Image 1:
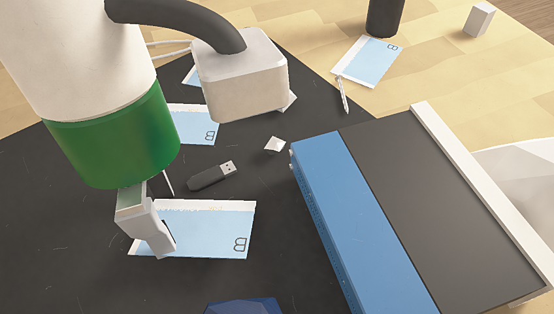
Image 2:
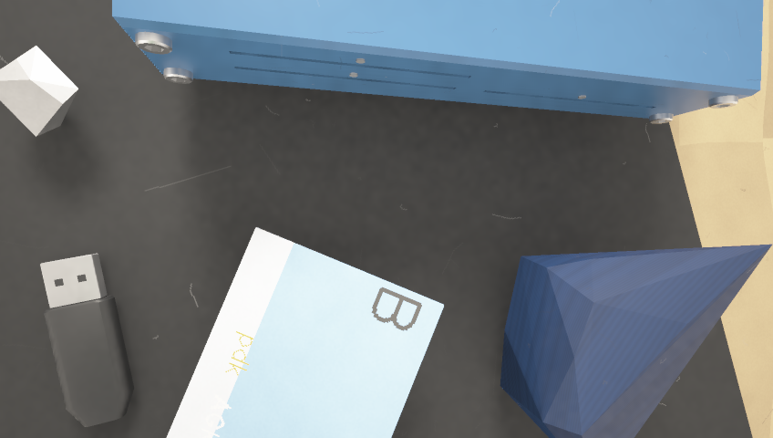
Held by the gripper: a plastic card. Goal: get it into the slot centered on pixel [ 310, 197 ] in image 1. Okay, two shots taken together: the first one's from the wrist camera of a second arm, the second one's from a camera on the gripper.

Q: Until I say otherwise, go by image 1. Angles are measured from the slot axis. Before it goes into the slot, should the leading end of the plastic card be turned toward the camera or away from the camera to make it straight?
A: away
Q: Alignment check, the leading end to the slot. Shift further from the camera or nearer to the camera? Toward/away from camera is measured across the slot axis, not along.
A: nearer
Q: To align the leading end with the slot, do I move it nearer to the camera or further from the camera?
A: nearer
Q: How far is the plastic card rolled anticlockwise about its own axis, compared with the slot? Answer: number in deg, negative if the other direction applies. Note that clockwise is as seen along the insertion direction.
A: +14
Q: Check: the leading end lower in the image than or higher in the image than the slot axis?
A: lower
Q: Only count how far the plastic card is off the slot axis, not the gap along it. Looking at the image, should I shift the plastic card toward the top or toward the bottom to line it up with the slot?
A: Shift it toward the top of the image.
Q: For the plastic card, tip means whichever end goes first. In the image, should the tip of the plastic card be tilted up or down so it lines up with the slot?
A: up
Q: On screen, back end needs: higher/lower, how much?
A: Lower, 18°
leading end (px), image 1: [251, 227]
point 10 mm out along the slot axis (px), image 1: [297, 200]
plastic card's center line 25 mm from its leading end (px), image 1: [219, 226]
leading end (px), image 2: [349, 265]
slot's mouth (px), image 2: [357, 65]
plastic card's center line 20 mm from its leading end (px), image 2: [320, 336]
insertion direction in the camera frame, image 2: [0.02, -1.00, -0.01]
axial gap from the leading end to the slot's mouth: 47.0 mm
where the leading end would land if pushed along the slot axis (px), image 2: [353, 87]
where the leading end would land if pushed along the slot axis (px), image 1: [310, 209]
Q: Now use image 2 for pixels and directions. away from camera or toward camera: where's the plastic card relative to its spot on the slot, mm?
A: away from camera, 17.1 mm
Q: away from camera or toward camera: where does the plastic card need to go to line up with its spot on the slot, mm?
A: toward camera, 17.1 mm
